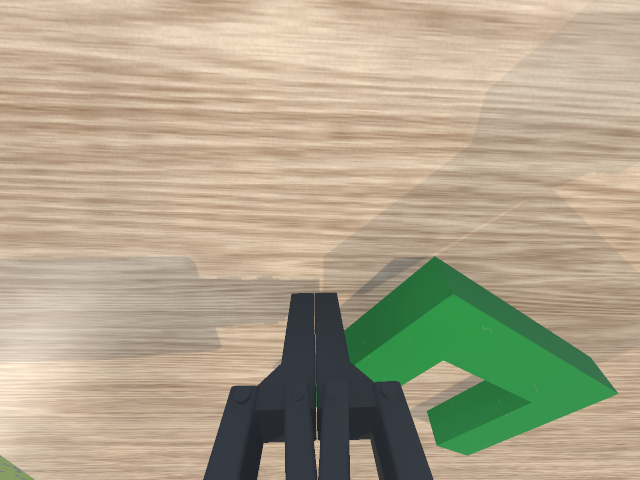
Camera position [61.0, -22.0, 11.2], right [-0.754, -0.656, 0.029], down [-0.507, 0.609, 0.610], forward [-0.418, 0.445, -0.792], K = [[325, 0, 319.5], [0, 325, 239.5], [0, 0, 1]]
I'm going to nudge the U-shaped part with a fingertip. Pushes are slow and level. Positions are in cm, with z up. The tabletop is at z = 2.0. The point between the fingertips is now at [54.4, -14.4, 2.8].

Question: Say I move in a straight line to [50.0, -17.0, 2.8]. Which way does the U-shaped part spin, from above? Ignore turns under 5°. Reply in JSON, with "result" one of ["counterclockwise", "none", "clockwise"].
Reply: {"result": "clockwise"}

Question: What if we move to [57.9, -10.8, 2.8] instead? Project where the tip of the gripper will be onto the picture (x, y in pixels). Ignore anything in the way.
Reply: [186, 321]

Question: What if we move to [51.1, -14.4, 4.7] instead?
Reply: [379, 385]

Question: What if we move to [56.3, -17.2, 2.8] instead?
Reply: [323, 245]

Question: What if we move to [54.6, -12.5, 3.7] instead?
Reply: [278, 352]

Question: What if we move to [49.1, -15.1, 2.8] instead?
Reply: [414, 352]
